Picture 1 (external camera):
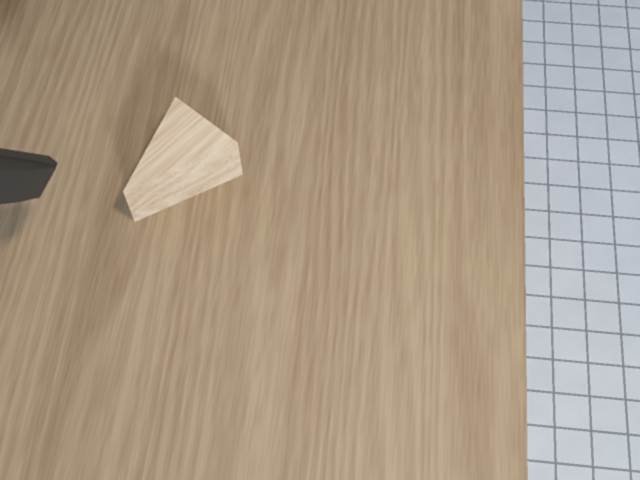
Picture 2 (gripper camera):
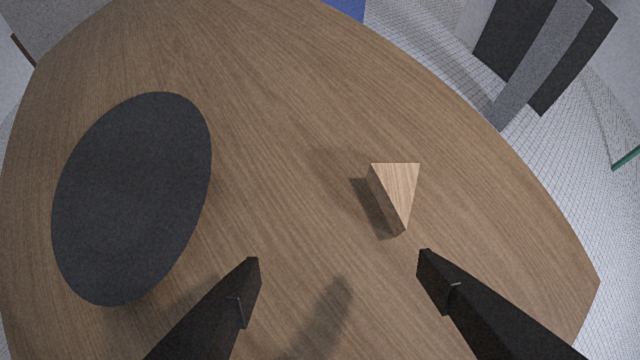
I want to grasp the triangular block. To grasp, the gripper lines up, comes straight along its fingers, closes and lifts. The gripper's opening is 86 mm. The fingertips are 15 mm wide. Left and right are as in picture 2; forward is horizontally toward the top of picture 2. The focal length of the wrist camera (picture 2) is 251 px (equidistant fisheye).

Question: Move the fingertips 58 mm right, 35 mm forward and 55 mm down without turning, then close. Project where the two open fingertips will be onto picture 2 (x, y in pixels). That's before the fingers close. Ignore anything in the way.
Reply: (353, 231) and (451, 223)

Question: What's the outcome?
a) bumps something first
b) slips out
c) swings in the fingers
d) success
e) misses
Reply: d

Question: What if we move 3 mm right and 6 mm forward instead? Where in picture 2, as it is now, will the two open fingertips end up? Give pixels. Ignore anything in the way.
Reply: (267, 260) and (421, 252)

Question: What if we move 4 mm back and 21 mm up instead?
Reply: (249, 276) and (433, 266)

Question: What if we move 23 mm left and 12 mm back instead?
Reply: (219, 289) and (377, 288)

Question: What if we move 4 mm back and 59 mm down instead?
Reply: (278, 282) and (390, 276)
